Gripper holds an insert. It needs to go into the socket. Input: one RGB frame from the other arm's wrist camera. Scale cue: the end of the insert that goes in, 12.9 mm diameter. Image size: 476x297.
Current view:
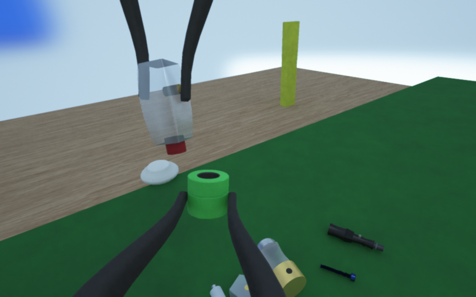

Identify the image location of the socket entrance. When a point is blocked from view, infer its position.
(208, 175)
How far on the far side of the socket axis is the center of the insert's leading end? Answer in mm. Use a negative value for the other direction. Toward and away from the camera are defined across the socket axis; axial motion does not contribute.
19.5
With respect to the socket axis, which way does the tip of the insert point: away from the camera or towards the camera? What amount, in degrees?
towards, 4°
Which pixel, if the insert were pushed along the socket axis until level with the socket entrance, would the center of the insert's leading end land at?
(177, 167)
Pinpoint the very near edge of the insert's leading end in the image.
(176, 154)
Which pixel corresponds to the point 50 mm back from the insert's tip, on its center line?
(161, 77)
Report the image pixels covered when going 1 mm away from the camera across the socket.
0.5
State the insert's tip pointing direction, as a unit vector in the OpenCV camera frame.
[0.15, 0.97, 0.17]
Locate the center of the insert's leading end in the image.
(177, 152)
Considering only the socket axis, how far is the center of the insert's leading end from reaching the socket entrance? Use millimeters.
9.9 mm
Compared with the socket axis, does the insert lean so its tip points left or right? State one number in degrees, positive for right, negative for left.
11
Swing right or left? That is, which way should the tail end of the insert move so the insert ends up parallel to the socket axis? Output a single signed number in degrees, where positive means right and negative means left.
11
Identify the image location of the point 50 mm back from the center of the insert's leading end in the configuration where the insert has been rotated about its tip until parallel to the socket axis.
(176, 75)
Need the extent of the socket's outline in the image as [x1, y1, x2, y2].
[197, 172, 219, 178]
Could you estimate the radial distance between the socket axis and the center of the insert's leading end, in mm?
27.9 mm
